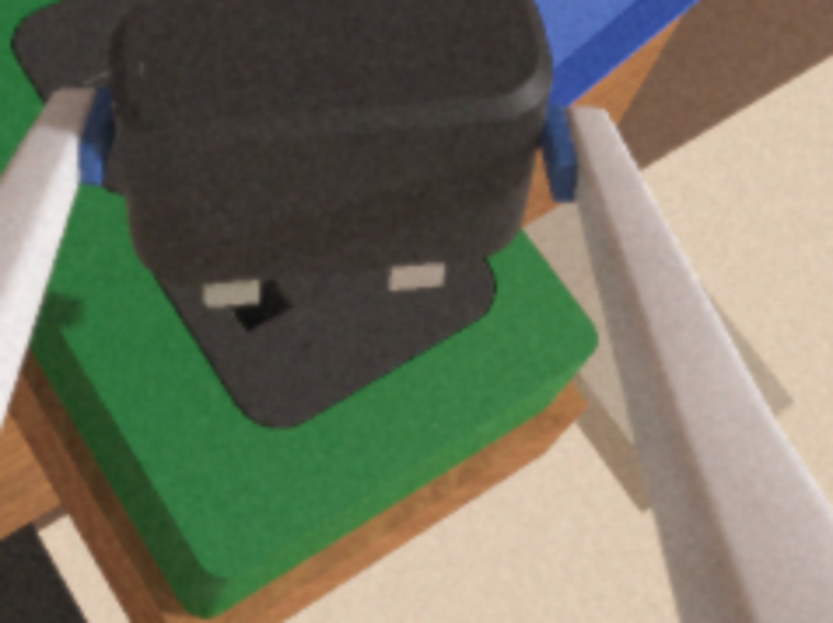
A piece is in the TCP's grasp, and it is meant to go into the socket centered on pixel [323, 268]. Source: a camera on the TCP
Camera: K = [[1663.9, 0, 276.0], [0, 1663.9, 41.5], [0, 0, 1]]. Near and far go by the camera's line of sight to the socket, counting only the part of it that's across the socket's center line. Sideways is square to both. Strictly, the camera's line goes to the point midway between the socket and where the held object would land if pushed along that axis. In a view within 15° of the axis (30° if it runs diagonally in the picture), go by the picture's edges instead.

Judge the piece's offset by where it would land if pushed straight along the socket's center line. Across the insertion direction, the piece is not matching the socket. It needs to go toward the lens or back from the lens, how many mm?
Back from the lens, 17.4 mm.
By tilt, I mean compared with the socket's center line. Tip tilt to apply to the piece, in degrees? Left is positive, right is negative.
+10.9°
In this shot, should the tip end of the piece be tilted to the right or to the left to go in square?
It should be tilted to the left.
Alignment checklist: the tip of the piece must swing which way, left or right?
left
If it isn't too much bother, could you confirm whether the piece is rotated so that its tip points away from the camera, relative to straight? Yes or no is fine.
No
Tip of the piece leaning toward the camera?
Yes
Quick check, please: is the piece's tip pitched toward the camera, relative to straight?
Yes
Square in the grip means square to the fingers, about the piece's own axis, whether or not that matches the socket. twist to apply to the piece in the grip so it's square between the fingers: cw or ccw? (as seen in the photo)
cw
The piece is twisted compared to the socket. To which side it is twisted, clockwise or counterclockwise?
Clockwise
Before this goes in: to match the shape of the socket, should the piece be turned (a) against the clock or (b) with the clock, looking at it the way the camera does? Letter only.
a
